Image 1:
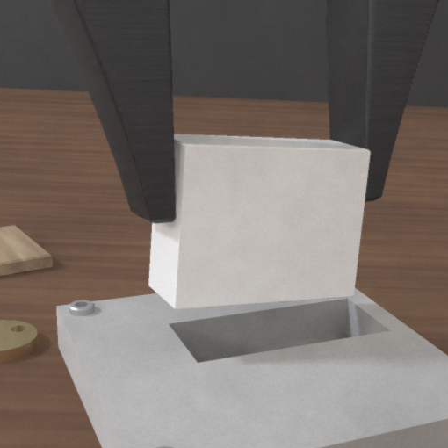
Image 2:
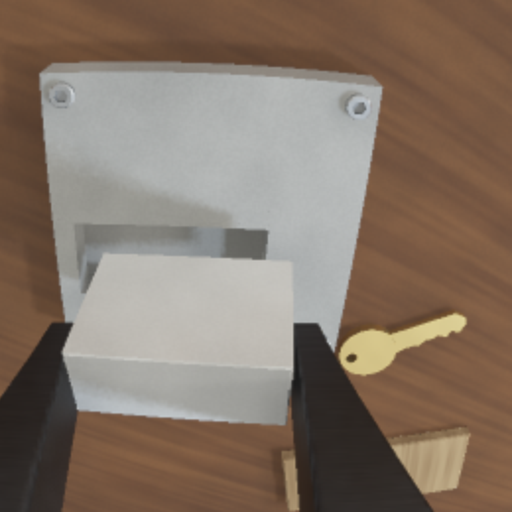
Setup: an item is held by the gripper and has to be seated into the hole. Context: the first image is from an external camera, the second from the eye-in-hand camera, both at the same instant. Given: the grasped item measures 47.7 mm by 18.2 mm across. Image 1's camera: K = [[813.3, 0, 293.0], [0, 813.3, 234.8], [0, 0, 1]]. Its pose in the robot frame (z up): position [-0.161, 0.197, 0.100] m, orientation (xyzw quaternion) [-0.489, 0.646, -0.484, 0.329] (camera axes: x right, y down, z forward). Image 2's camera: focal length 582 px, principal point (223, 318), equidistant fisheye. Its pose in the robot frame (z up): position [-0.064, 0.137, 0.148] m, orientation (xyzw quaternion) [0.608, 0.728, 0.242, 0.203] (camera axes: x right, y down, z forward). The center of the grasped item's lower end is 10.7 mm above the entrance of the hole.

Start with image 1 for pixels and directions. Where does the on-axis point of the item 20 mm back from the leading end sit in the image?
(259, 213)
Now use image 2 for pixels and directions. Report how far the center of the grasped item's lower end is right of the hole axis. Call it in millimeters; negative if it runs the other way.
7.9
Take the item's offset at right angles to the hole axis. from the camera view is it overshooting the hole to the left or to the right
to the right
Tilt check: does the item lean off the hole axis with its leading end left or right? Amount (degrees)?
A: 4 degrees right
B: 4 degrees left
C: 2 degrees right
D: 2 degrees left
A
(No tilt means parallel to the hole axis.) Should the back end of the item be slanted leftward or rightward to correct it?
It should be slanted rightward.
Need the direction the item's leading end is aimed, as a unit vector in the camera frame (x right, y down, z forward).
[0.09, -0.65, 0.76]
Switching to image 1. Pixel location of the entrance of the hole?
(280, 327)
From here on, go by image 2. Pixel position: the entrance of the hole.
(170, 262)
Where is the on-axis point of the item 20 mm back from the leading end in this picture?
(187, 336)
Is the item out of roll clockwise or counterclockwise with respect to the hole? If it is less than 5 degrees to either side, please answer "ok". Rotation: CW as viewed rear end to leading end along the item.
ok
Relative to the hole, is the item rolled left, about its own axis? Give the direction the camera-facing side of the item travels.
yes
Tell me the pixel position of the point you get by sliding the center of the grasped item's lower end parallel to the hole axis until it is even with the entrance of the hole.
(199, 263)
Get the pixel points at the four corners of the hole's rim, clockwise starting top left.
(73, 223), (268, 230), (261, 299), (80, 293)
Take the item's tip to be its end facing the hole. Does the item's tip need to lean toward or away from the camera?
It needs to lean away from the camera.
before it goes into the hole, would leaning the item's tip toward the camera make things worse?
yes
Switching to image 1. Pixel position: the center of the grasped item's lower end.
(253, 292)
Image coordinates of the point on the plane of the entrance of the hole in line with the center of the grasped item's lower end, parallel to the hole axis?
(251, 331)
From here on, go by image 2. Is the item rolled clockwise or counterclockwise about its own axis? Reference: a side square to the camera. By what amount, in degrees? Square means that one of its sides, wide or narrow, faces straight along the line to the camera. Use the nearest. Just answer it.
11 degrees counterclockwise
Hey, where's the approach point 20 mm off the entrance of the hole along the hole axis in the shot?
(164, 304)
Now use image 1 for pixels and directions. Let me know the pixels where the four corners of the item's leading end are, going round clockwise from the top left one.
(150, 287), (317, 277), (351, 297), (175, 309)
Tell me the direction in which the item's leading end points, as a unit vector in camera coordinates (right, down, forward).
[-0.09, 0.97, 0.22]
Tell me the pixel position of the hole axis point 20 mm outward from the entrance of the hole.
(283, 253)
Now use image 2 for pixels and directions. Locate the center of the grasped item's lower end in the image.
(197, 284)
